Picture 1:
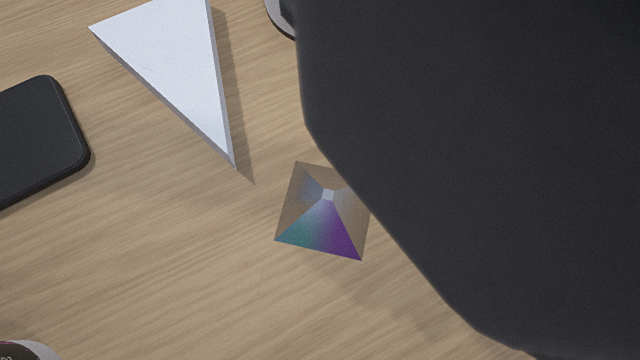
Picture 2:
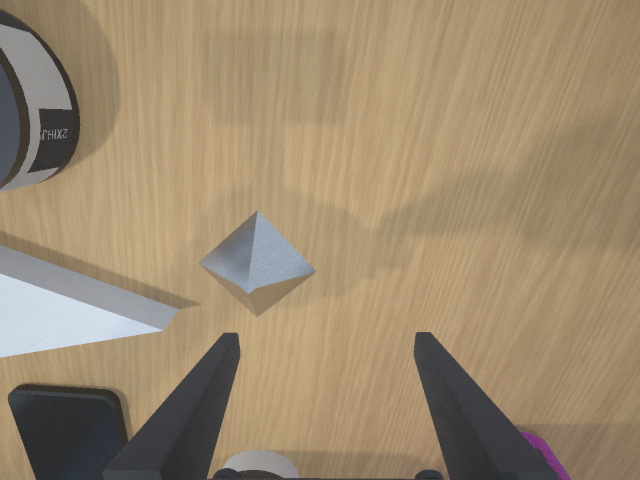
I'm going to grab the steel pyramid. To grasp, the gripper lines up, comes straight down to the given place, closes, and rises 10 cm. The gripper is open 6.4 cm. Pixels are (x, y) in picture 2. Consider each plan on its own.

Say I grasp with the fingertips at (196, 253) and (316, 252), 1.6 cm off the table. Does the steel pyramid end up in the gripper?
No

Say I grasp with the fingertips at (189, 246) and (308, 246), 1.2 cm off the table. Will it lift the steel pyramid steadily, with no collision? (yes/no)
no
